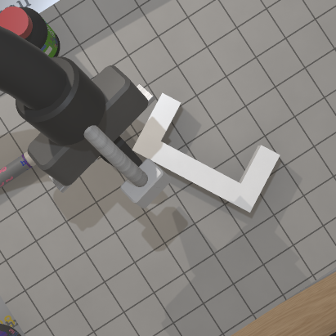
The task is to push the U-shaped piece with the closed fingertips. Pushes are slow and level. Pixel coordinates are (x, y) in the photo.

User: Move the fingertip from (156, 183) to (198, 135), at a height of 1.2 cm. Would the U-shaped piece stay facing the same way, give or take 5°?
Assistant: No.
